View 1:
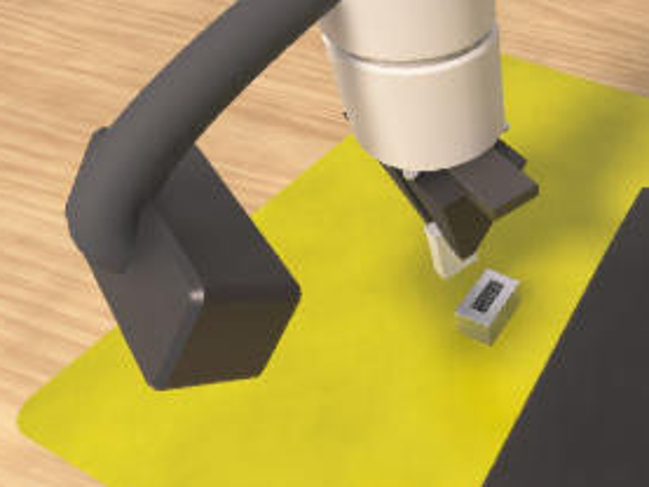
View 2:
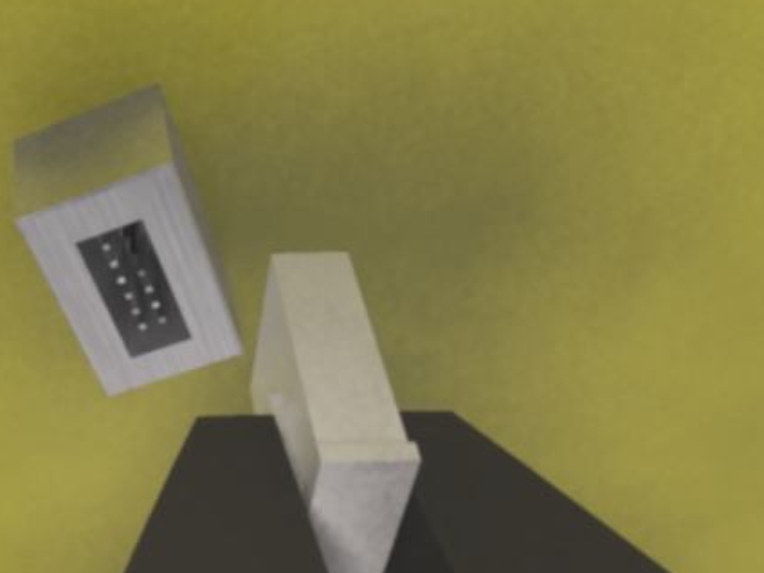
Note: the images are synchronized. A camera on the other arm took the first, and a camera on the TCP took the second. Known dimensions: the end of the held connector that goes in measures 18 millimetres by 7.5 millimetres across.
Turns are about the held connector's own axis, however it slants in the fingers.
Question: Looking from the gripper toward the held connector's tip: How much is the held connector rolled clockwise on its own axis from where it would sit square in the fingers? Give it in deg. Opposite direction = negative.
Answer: 0.0

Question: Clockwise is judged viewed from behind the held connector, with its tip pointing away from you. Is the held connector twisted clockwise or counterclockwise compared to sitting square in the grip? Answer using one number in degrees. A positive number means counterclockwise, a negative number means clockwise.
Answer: 0.0
